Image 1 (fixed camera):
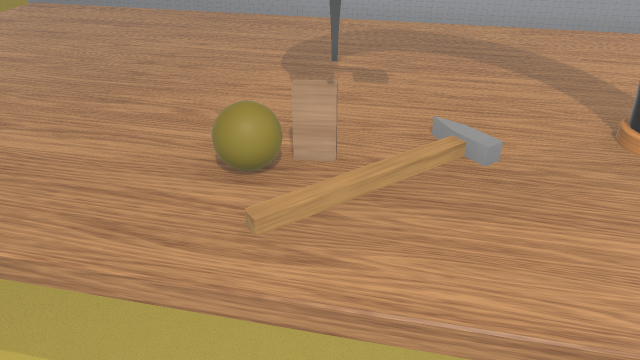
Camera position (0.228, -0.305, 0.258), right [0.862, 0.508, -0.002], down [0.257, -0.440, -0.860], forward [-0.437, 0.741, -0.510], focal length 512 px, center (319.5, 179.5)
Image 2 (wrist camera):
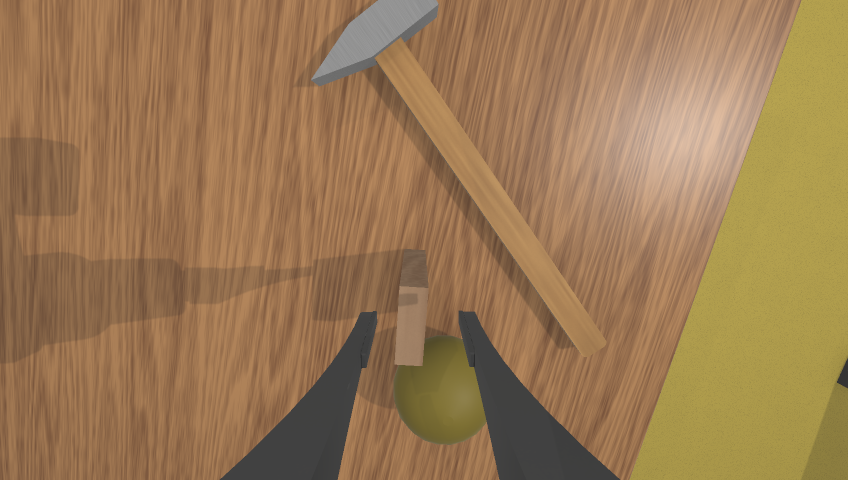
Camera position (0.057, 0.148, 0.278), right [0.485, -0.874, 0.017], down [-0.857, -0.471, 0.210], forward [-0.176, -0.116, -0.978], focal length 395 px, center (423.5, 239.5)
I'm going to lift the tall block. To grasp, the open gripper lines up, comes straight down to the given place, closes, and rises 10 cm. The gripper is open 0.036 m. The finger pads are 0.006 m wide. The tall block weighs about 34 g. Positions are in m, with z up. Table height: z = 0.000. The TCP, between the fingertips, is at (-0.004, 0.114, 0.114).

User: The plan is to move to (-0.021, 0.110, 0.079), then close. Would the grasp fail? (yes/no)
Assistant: no
